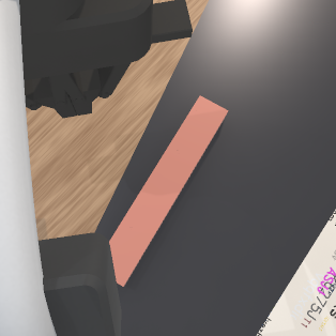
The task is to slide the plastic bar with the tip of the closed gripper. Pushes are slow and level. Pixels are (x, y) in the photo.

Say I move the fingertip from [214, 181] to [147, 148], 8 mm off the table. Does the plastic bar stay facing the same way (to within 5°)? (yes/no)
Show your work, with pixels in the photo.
In the photo, it goes mostly left.
The center of mass is at [163, 187].
The push's line passes above the center of mass.
Pushing left, above the center of mass, turns it counterclockwise.
Answer: no
